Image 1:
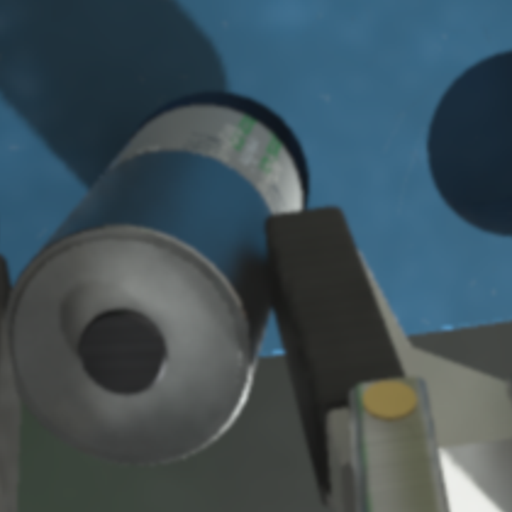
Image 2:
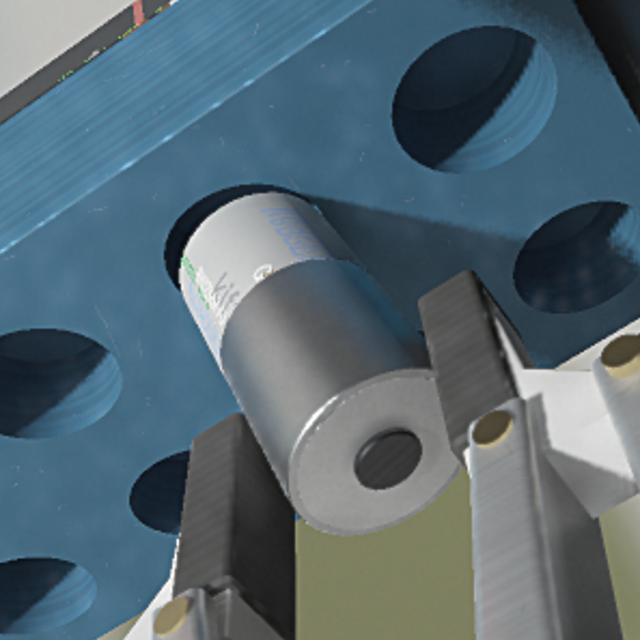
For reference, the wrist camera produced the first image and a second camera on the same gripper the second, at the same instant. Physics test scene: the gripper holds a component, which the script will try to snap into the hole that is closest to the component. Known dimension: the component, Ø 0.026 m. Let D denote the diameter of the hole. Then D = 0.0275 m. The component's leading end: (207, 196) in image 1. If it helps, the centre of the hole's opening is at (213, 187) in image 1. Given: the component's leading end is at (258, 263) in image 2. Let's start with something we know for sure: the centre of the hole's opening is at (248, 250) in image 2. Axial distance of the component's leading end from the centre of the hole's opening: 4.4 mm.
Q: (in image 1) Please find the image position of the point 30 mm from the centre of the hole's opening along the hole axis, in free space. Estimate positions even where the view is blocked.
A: (232, 247)
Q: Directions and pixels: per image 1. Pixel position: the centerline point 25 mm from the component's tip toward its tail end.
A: (172, 260)
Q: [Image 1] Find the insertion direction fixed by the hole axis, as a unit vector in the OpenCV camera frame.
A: [-0.06, -0.16, 0.99]
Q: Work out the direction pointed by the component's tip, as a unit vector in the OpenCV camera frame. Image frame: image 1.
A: [0.18, -0.22, 0.96]
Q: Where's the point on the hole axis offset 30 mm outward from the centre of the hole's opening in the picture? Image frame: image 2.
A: (277, 383)
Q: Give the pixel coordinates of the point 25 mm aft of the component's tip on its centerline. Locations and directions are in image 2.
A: (313, 347)
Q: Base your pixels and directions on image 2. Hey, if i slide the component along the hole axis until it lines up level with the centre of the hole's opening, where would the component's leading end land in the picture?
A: (254, 246)
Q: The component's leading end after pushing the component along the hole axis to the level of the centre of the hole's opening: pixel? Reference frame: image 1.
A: (205, 188)
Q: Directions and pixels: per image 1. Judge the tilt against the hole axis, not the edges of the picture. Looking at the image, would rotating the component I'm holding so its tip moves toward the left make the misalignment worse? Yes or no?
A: No
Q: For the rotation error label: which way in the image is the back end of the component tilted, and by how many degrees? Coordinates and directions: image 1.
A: Left, 13.7°
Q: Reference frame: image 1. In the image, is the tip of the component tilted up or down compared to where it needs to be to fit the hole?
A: up
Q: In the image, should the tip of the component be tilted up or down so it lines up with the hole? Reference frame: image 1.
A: down
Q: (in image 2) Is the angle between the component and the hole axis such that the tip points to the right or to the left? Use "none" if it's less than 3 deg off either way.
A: Left
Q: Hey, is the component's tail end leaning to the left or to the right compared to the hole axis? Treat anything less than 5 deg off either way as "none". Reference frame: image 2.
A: Right
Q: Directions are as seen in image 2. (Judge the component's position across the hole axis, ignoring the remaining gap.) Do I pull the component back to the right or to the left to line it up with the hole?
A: left
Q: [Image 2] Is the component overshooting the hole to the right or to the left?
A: right
